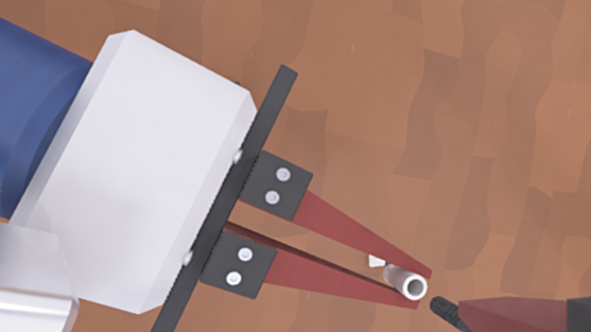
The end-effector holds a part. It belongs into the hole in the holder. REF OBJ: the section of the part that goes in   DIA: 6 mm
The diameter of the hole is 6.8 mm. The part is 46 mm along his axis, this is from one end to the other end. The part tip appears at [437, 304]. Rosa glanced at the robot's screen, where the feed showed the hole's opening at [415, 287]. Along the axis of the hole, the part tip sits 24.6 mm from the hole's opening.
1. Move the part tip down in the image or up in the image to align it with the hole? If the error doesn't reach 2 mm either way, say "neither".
neither
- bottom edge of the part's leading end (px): [437, 313]
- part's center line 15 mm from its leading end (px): [455, 315]
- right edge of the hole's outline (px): [423, 287]
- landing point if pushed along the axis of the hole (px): [416, 290]
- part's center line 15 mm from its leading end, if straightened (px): [454, 315]
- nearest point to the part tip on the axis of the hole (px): [436, 300]
